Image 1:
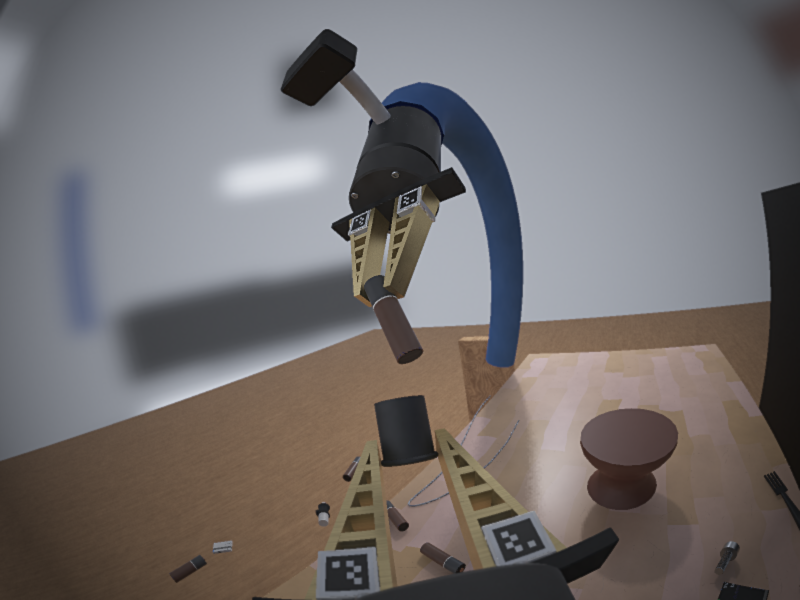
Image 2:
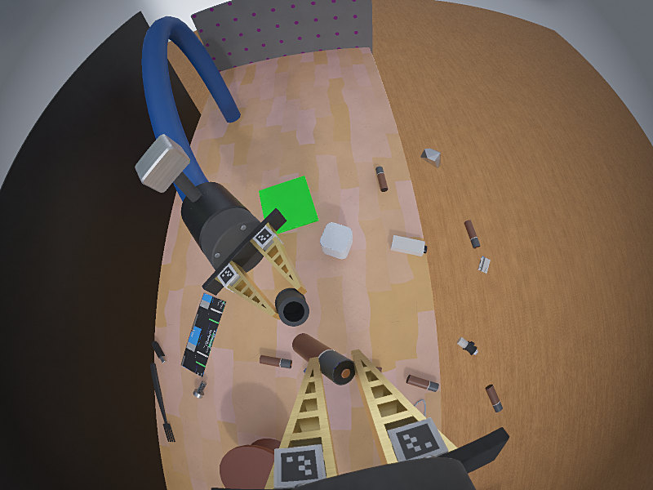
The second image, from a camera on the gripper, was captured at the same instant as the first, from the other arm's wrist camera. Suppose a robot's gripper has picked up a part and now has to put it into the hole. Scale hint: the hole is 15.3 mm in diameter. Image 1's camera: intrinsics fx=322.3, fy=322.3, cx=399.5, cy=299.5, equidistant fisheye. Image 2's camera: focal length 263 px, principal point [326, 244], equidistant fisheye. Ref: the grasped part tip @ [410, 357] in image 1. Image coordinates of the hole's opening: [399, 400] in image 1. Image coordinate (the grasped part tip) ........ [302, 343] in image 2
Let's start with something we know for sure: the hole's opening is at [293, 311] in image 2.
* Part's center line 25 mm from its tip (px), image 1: [391, 317]
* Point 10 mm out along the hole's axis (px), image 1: [395, 378]
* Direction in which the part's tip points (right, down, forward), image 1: [0.39, 0.76, -0.53]
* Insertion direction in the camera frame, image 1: [0.17, 0.90, -0.40]
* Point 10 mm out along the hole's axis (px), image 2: [295, 315]
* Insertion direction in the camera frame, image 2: [-0.23, -0.02, 0.97]
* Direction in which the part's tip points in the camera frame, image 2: [-0.49, 0.02, 0.87]
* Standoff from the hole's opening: 22 mm
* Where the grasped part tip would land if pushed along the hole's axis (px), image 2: [297, 332]
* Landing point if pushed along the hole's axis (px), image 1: [418, 400]
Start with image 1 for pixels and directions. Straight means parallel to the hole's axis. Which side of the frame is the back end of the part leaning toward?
Left
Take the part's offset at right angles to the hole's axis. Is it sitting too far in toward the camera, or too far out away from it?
Too far out away from it
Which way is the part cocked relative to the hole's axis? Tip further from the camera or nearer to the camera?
Nearer
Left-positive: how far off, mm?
-9 mm
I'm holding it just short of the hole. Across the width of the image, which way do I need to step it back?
To the left.
